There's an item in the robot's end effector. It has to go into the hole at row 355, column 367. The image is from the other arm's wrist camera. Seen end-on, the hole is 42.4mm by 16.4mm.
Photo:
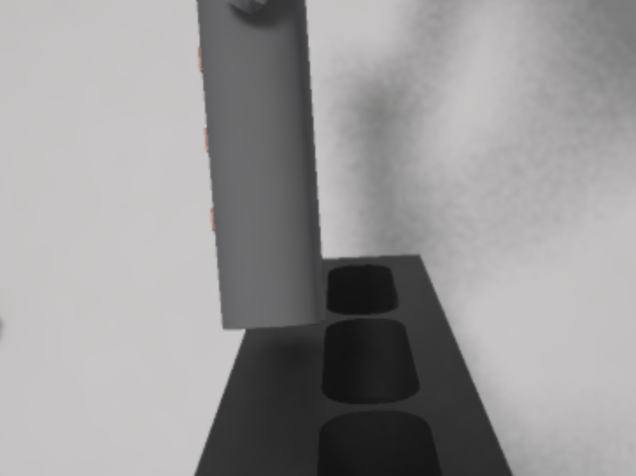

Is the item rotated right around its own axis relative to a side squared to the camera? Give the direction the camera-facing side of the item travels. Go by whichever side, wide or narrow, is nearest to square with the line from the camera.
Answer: No

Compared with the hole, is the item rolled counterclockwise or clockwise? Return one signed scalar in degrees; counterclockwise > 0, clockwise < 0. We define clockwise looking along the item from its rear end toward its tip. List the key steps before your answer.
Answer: Across its tip, its midline runs from (237, 326) to (323, 321)
Matched to the hole, that would run from (237, 326) to (323, 321)
So it's rolled about 0°
Final answer: 0

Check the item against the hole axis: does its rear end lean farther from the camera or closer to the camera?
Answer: Farther

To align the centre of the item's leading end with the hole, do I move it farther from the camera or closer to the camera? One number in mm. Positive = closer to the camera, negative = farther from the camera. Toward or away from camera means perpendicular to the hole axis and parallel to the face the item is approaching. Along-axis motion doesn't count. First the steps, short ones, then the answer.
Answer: Tip at (280, 324), hole at (367, 355)
Gap along the axis ≈ 8.3 mm
Pushed straight in, it lands at (283, 368)
Its miss has a component of 8.2 px closer to the camera
Scale that way ≈ 2.05 px/mm
Offset = 8.2 / 2.05 = 4.0 mm
Final answer: -4.0

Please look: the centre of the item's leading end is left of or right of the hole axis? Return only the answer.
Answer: Left

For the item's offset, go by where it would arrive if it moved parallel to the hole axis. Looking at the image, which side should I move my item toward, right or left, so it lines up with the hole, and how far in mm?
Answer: Right, 15.3 mm
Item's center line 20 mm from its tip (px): (272, 207)
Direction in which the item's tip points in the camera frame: [0.06, 0.99, 0.11]
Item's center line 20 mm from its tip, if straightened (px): (270, 208)
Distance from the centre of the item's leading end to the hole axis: 15.9 mm
